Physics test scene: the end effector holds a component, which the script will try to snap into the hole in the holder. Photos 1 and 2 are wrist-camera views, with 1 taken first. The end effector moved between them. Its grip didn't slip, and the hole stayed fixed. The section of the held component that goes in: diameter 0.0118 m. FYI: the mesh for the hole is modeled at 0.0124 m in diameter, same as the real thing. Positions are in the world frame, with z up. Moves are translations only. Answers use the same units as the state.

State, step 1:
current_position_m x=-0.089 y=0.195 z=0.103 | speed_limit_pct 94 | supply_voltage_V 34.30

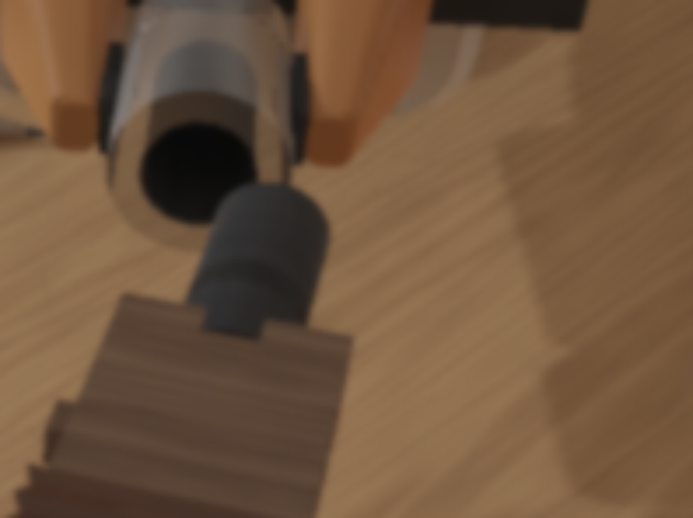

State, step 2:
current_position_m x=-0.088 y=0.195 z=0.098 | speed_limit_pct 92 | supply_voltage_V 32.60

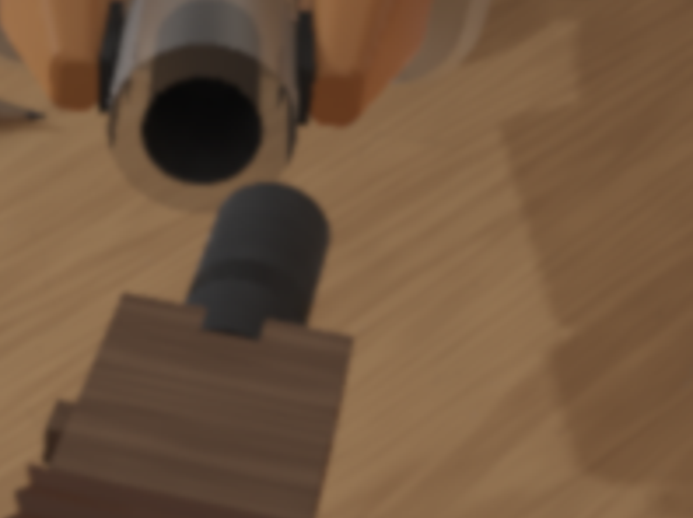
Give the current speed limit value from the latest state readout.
92%
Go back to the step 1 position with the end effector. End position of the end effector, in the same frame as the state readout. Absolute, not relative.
x=-0.089 y=0.195 z=0.103
